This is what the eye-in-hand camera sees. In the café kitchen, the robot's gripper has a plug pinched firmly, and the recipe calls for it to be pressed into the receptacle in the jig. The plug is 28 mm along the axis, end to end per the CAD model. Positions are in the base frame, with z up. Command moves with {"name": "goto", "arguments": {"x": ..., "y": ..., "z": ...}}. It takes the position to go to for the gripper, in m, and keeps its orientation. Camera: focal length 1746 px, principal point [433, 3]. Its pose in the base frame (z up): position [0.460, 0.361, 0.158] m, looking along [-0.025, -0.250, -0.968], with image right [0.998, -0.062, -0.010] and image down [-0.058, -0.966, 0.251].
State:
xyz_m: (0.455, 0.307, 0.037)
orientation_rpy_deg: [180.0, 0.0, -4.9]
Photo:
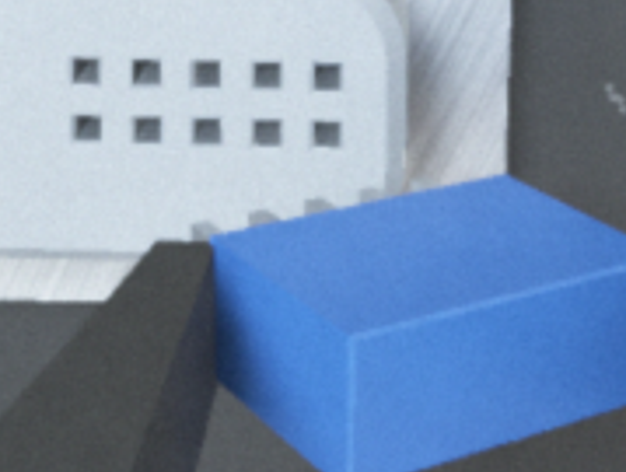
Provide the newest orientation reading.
[180.0, 0.0, -4.9]
